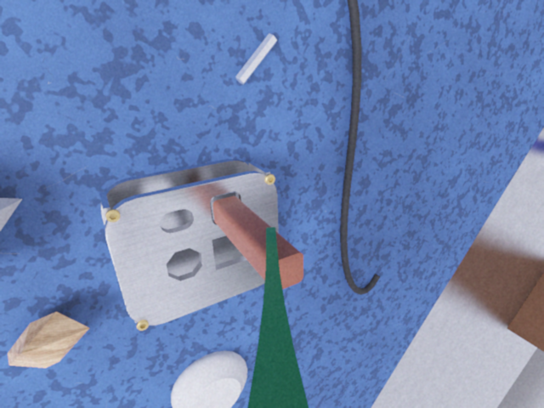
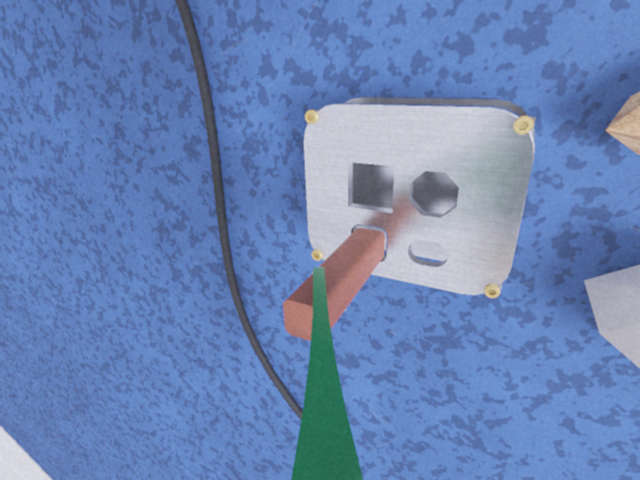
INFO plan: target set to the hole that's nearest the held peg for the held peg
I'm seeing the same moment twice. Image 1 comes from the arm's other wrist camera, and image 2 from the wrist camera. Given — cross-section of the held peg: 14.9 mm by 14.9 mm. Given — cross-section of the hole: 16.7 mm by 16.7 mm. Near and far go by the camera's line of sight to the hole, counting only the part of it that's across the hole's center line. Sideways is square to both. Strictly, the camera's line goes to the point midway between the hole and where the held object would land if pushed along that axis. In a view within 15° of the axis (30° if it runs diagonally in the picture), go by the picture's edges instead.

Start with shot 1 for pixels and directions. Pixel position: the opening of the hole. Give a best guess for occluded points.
(226, 208)

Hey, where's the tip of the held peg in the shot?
(226, 210)

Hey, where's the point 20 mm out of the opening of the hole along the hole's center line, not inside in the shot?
(241, 222)

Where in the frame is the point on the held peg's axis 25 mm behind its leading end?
(245, 229)

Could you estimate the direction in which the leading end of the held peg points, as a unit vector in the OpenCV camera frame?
[-0.49, -0.36, 0.80]

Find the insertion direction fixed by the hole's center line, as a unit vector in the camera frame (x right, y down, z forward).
[-0.49, -0.36, 0.79]

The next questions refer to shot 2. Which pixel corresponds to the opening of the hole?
(368, 243)

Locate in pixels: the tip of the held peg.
(369, 243)

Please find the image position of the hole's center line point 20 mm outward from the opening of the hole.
(353, 261)

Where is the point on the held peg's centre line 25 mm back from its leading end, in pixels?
(349, 267)

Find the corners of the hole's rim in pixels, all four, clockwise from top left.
(352, 224), (386, 230), (384, 261), (352, 255)

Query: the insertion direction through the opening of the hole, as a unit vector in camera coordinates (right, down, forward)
[0.45, -0.40, 0.80]

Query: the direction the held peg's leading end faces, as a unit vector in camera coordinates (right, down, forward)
[0.45, -0.40, 0.80]

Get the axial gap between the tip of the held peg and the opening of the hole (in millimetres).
1.1 mm

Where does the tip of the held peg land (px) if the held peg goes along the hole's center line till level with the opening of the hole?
(370, 242)

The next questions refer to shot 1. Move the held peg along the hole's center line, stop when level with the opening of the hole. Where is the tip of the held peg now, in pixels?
(225, 209)

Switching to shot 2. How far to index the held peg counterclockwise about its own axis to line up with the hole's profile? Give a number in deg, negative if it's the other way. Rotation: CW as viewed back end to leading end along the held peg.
0

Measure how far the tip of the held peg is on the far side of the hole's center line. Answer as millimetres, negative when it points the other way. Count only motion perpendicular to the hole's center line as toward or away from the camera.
-0.8
